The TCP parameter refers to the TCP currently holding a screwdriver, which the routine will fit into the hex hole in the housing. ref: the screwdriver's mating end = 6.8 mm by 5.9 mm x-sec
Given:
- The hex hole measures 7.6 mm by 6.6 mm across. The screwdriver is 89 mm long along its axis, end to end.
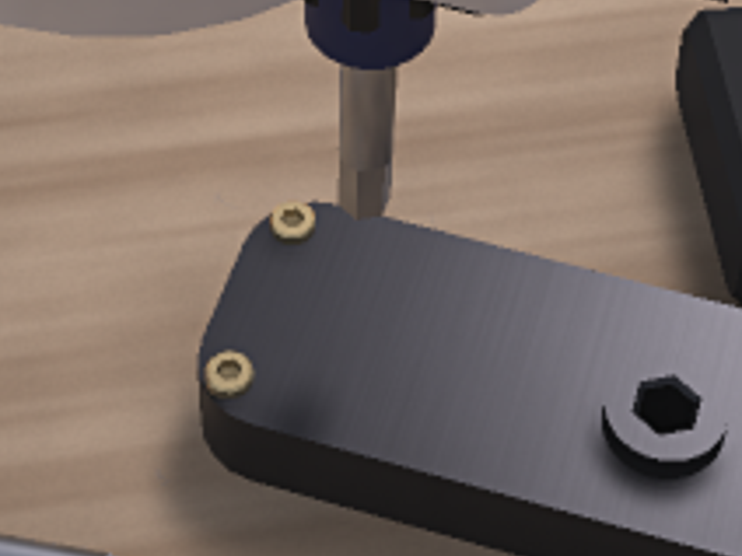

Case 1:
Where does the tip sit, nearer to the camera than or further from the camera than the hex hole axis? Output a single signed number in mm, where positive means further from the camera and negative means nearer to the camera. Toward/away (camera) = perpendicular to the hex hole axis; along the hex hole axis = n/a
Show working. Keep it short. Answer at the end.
Tip at (364, 202), hex hole at (666, 405)
Gap along the axis ≈ 19.4 mm
Pushed straight in, it lands at (362, 292)
Its miss has a component of 78.4 px further from the camera
Scale that way ≈ 6.55 px/mm
Offset = 78.4 / 6.55 = 12.0 mm
Answer: 12.0
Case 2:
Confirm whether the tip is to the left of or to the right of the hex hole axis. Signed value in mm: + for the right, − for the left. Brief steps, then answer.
Tip at (364, 202), hex hole at (666, 405)
Gap along the axis ≈ 19.4 mm
Pushed straight in, it lands at (362, 292)
Its miss has a component of 314.2 px to the left
Scale that way ≈ 7.72 px/mm
Offset = 314.2 / 7.72 = 40.7 mm
Answer: -40.7
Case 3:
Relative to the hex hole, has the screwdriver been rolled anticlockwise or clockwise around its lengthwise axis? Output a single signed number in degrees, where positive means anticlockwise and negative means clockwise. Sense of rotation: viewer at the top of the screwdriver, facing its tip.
0
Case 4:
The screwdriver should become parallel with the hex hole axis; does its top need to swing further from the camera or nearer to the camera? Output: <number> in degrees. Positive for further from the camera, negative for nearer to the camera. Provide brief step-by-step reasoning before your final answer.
If it were straight, the screwdriver would be seen about 37° from end-on
It's seen about 39° from end-on
Its top leans 39 - 37 = 2° further from the camera, so its tip points nearer to the camera
Answer: -2
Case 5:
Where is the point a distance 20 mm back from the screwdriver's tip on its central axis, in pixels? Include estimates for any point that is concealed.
(367, 96)
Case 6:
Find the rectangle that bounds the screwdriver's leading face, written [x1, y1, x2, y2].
[342, 185, 386, 219]
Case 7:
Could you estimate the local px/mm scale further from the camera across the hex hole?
6.8
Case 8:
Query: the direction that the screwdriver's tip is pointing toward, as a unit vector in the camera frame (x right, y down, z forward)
[-0.05, 0.75, 0.66]
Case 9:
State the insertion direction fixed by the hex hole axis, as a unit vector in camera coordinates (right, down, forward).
[-0.04, 0.73, 0.68]
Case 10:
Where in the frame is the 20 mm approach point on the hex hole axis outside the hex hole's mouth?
(683, 313)
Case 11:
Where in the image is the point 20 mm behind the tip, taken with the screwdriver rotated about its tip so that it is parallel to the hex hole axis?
(366, 100)
